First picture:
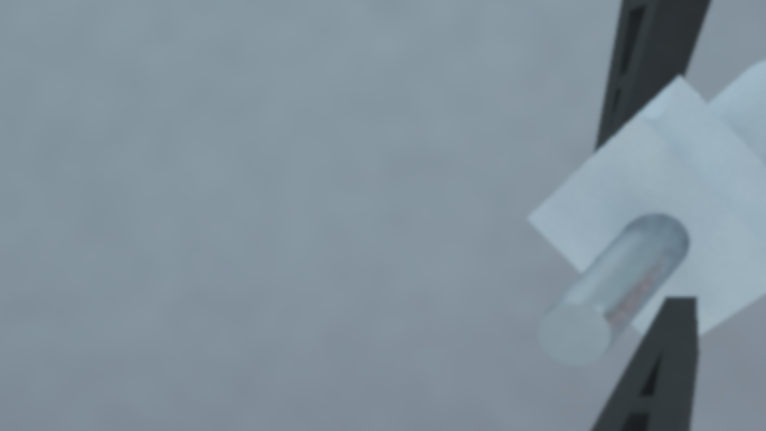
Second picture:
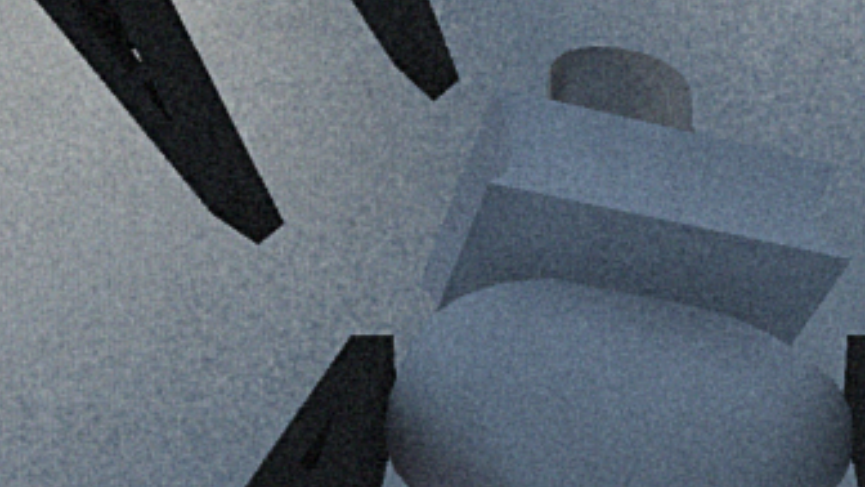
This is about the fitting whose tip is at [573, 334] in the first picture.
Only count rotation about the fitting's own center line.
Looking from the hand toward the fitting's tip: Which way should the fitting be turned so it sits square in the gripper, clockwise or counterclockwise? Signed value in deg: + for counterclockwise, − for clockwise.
18.3
